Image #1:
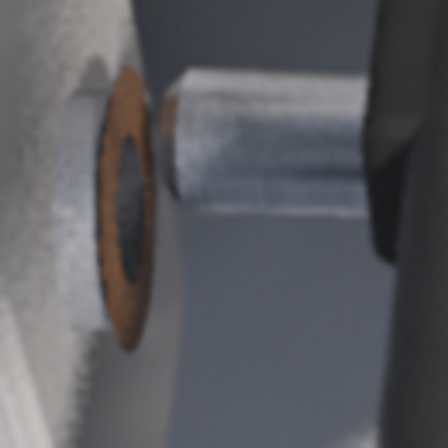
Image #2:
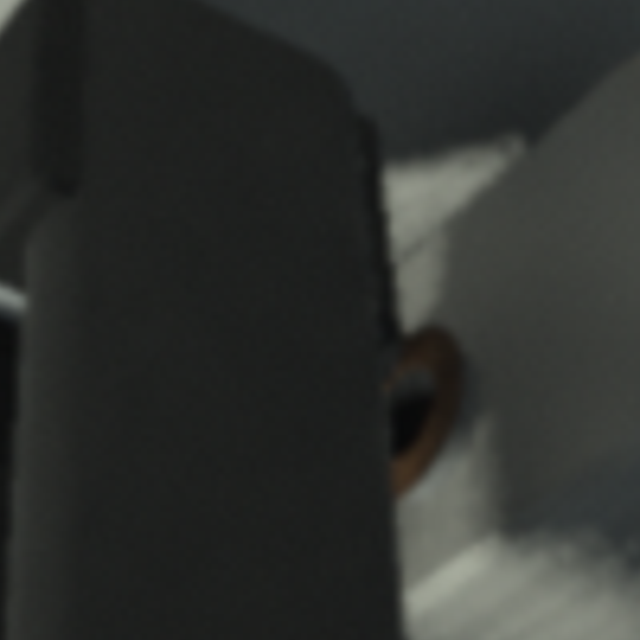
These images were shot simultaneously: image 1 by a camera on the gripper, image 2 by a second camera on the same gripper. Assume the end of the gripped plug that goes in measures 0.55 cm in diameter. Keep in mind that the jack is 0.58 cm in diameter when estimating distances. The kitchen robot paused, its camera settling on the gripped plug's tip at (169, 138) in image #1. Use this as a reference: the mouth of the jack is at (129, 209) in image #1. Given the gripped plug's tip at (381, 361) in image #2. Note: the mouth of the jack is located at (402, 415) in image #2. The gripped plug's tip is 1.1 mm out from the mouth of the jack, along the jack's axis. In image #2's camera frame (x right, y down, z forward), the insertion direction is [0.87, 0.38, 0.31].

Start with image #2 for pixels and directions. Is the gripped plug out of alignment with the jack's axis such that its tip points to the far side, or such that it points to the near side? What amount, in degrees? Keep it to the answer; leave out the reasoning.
2° to the far side
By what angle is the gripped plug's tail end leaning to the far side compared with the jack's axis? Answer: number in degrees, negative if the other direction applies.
-2
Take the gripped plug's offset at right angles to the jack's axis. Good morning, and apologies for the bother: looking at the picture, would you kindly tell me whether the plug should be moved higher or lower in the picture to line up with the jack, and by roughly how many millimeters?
Lower, by 2 mm
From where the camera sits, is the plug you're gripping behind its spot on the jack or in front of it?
Behind
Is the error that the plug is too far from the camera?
Yes
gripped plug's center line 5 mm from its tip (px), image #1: (297, 142)
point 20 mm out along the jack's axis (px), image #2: (94, 280)
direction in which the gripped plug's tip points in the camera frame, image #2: [0.88, 0.35, 0.33]
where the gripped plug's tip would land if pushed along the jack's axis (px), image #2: (397, 368)
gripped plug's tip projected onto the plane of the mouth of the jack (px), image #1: (139, 139)
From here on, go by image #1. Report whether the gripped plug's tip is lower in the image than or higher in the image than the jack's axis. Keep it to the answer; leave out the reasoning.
higher
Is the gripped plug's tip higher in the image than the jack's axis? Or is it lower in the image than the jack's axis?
higher
